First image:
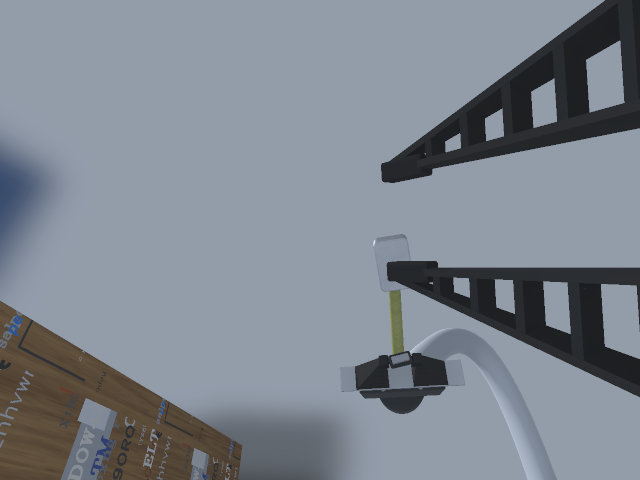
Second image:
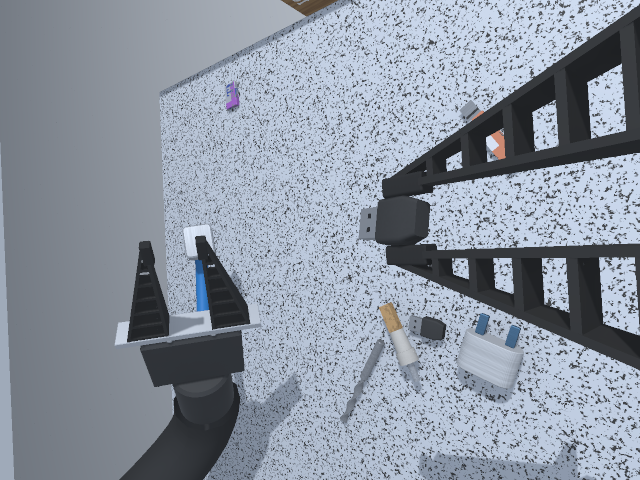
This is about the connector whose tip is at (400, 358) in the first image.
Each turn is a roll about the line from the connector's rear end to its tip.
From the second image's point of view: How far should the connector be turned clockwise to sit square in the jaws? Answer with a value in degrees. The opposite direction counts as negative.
-10
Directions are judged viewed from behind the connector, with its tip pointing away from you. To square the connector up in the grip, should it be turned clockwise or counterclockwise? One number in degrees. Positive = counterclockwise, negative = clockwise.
+10
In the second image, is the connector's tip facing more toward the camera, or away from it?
away
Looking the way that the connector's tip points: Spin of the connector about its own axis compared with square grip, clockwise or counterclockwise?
clockwise
